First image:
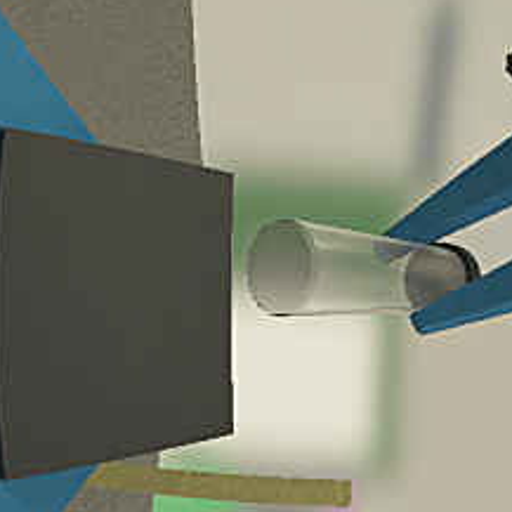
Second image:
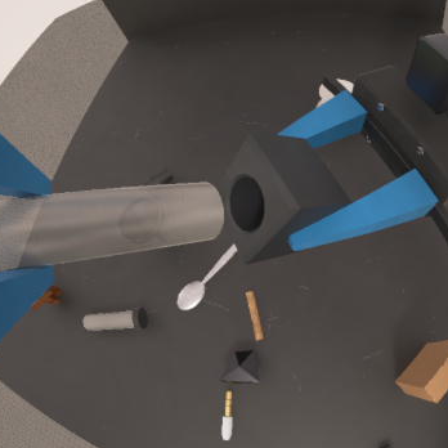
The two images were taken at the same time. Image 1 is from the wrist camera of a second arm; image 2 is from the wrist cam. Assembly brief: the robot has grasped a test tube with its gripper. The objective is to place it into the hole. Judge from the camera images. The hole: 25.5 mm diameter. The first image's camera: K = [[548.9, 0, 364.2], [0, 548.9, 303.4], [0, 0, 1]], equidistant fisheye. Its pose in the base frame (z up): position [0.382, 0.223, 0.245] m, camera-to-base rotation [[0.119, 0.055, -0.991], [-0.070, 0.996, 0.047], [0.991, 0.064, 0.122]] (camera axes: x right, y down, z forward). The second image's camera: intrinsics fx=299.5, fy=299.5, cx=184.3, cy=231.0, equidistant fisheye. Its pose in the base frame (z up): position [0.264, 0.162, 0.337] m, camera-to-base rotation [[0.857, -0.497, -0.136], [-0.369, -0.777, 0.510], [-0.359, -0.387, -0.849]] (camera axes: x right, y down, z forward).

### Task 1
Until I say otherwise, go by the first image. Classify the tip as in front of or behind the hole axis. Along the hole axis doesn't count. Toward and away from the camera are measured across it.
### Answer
in front

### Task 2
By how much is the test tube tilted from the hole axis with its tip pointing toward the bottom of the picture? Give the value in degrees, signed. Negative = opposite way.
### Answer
0

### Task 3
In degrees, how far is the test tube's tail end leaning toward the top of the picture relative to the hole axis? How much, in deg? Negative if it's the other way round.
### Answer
0

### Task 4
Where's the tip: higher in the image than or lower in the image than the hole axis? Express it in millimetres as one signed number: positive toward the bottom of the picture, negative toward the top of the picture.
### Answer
-7

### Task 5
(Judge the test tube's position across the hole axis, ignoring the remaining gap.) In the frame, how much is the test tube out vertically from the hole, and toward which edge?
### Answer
7 mm, toward the top edge

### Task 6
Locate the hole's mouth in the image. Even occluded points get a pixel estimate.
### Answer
[160, 298]

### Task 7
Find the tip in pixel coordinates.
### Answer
[277, 267]

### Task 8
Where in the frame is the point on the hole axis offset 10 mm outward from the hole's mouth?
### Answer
[198, 298]

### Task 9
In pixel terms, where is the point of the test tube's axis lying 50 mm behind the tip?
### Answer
[393, 276]

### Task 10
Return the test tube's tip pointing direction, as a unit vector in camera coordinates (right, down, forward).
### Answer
[-0.56, 0.00, -0.83]

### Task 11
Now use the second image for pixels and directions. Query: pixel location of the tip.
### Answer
[209, 210]

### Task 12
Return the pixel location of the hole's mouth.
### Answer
[243, 204]

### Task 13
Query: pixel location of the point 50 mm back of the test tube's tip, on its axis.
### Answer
[75, 226]

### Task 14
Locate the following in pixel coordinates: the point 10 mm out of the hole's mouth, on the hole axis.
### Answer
[226, 206]

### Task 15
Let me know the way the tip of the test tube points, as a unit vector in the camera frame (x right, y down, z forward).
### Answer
[0.88, -0.12, 0.45]

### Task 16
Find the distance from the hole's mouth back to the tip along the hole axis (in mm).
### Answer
26 mm

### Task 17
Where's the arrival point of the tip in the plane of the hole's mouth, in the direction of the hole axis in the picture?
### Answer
[259, 205]

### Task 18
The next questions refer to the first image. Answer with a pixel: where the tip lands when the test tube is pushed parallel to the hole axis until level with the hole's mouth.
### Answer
[184, 261]

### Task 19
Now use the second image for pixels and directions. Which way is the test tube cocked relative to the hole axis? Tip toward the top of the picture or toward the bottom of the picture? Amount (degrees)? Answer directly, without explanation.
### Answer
0°
